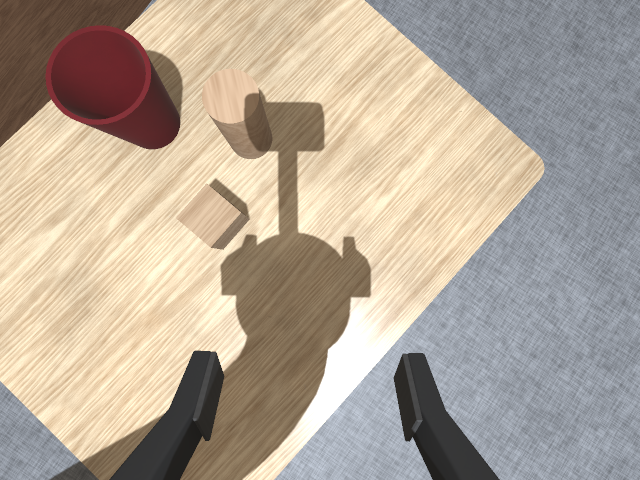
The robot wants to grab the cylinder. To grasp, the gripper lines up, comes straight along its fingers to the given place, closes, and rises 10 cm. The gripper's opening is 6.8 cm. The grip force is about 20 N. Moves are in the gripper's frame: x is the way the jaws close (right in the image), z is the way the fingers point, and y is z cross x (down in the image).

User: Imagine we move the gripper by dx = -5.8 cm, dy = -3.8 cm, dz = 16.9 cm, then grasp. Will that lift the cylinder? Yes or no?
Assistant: Yes
